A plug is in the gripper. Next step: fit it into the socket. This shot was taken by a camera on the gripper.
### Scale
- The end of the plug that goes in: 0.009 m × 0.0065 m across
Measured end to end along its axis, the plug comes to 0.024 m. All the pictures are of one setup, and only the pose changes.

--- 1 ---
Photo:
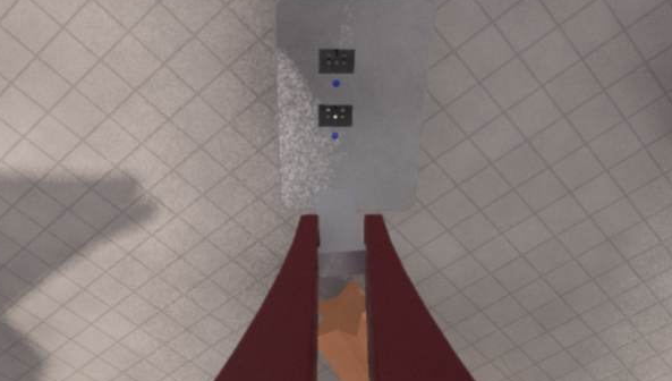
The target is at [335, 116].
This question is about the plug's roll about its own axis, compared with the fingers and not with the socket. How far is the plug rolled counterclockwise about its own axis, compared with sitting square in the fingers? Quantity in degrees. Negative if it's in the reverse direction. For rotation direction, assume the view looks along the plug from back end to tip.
+1

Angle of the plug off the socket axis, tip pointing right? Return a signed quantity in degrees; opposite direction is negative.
-4

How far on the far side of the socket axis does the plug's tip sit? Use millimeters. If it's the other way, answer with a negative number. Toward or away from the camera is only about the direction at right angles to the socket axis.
+8.8
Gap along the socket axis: 27.4 mm

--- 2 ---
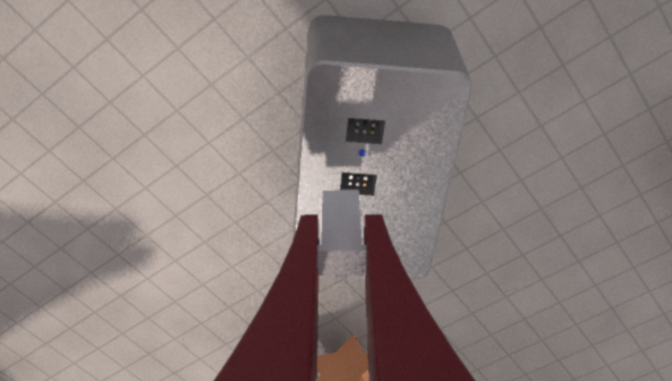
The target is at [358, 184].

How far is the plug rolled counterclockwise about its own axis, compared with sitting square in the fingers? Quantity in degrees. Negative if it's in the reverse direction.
0

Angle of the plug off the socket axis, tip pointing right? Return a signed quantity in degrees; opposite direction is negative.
0

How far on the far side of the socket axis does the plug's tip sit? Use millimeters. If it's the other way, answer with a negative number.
-3.1
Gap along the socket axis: 11.5 mm

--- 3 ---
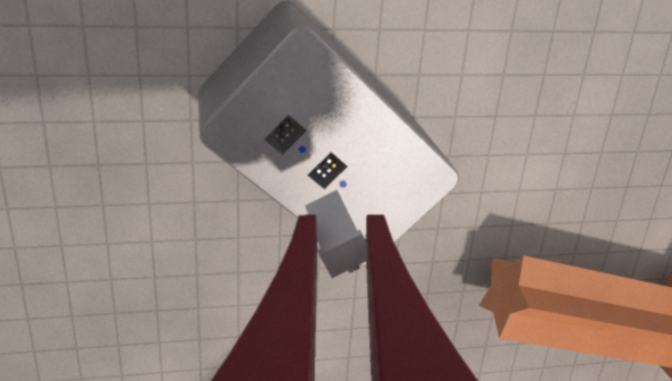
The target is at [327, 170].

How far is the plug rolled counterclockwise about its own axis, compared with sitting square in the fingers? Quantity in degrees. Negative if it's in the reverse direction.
+24

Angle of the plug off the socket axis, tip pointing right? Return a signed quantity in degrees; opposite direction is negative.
-1
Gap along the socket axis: 18.0 mm

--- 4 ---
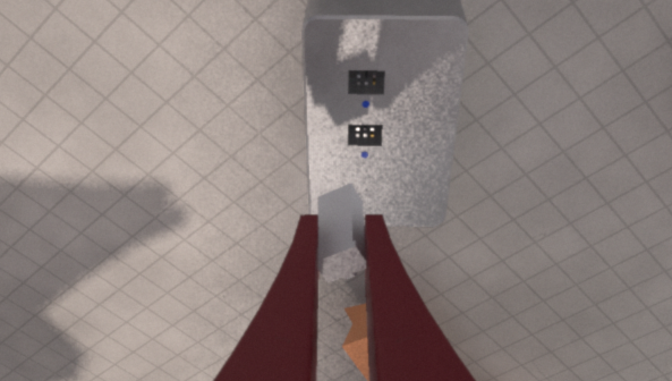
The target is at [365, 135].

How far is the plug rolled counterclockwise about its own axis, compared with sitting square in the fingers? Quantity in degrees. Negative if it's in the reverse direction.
+28

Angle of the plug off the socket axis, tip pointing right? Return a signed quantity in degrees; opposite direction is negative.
-3

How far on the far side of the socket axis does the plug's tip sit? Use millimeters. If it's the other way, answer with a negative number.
+4.0
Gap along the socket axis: 23.0 mm

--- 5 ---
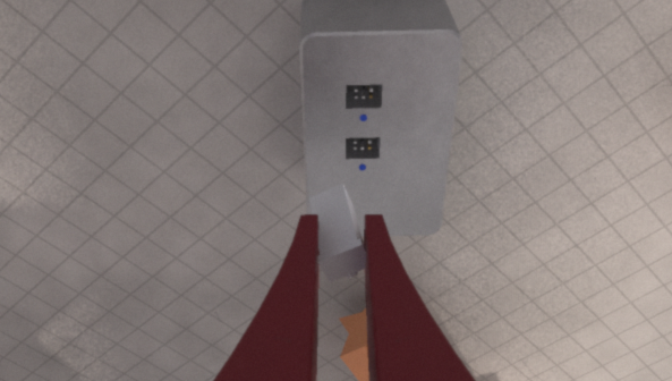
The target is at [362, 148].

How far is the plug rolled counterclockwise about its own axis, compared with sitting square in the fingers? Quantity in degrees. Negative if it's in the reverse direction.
+22

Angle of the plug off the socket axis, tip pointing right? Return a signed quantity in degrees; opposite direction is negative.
-7
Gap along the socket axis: 22.5 mm

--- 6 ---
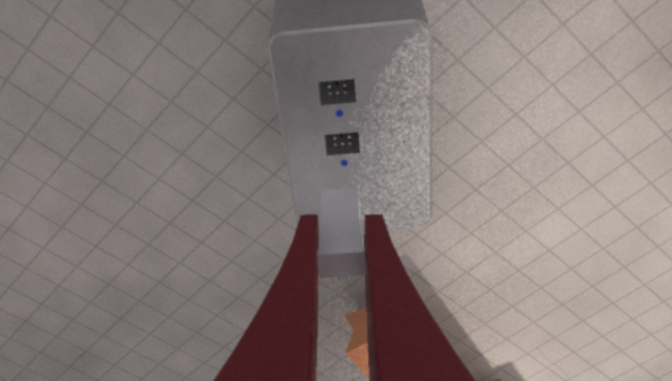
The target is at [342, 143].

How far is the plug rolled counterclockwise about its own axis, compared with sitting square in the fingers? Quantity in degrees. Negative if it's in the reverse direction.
+5

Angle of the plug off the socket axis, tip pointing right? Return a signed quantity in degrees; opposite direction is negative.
+1

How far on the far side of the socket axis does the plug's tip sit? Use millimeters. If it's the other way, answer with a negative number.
+1.1
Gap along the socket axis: 22.9 mm

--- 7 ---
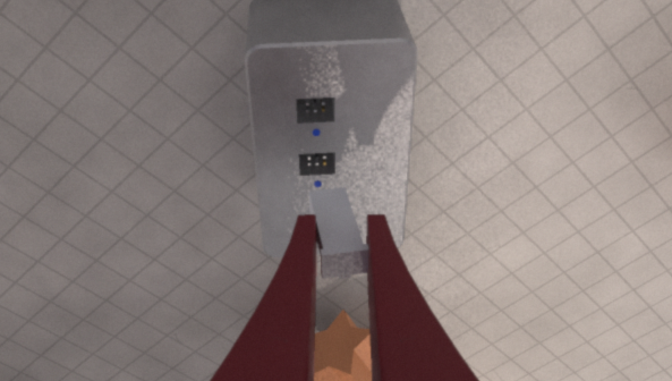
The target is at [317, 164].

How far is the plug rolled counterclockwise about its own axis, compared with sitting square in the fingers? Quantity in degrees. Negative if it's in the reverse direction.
0

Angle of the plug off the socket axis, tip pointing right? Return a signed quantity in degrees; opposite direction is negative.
-6

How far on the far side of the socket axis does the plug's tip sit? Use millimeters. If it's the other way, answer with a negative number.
+2.3
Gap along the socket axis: 12.1 mm

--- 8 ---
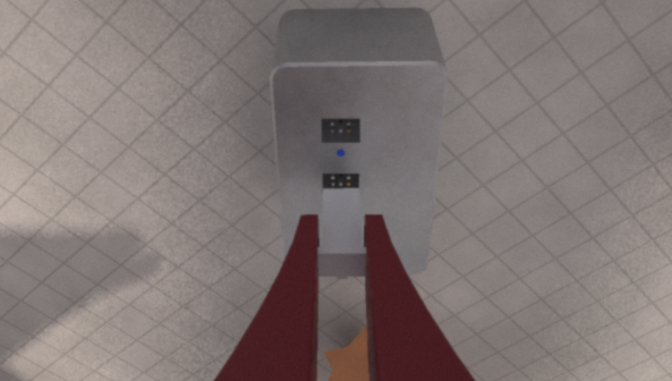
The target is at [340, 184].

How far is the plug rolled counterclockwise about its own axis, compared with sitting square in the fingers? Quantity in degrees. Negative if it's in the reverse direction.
0

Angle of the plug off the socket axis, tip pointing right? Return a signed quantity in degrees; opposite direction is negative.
0

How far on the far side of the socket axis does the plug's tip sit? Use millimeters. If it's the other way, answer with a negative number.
0.0
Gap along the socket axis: 5.7 mm
